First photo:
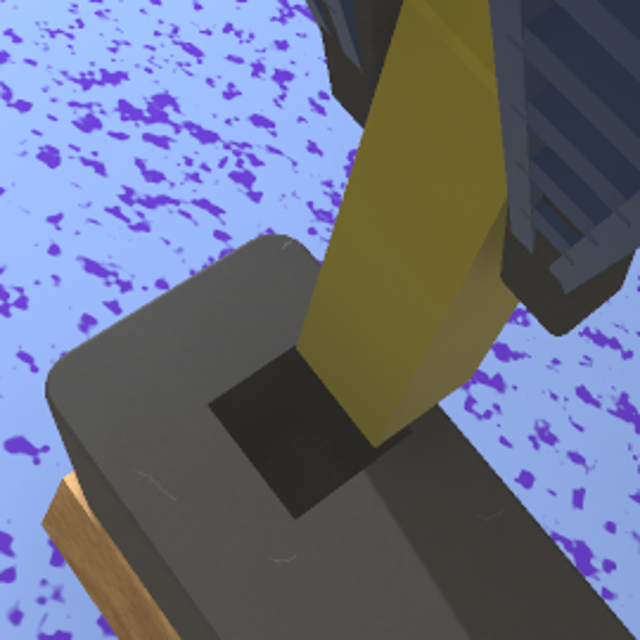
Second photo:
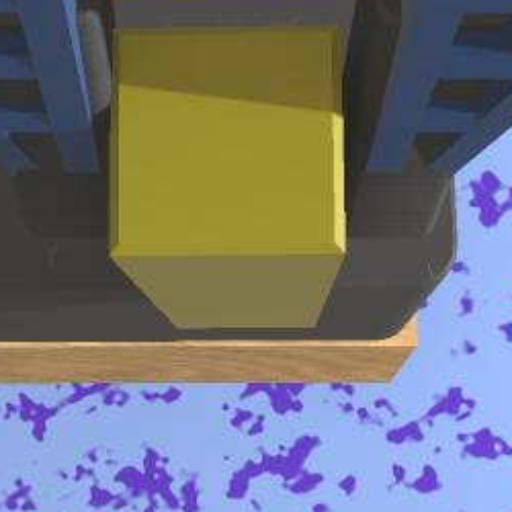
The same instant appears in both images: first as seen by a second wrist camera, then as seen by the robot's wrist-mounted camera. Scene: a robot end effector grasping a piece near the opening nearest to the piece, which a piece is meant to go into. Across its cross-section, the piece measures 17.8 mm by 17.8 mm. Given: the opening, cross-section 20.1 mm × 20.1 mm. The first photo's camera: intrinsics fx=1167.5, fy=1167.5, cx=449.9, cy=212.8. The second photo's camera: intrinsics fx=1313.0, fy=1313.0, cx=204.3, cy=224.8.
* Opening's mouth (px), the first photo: (310, 418)
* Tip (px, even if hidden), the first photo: (383, 366)
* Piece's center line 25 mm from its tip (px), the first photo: (422, 282)
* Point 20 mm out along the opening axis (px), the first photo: (318, 360)
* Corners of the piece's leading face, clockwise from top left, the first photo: (303, 352), (391, 295), (462, 380), (374, 442)
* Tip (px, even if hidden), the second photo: (245, 260)
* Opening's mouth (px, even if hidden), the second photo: (247, 173)
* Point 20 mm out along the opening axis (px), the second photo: (250, 126)
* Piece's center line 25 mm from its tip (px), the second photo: (240, 232)
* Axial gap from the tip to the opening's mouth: 1 mm
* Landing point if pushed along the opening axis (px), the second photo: (245, 262)
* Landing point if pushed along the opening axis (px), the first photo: (382, 370)

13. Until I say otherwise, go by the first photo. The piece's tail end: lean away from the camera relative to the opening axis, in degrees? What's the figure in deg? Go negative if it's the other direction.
2

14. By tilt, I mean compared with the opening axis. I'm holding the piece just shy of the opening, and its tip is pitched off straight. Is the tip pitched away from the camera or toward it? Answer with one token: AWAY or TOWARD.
TOWARD

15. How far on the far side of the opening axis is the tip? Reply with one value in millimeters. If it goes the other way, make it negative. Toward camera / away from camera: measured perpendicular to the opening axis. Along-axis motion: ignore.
9

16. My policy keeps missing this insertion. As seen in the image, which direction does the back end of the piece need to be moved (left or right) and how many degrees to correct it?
Left, 5 degrees

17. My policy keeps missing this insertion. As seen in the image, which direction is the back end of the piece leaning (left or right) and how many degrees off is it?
Right, 5 degrees

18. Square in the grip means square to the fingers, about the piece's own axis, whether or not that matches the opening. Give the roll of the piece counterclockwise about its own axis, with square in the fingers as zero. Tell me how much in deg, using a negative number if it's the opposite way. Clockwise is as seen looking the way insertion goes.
0

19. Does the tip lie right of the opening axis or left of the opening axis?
Right

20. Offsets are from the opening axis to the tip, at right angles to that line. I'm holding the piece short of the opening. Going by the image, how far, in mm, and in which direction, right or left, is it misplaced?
9 mm, right
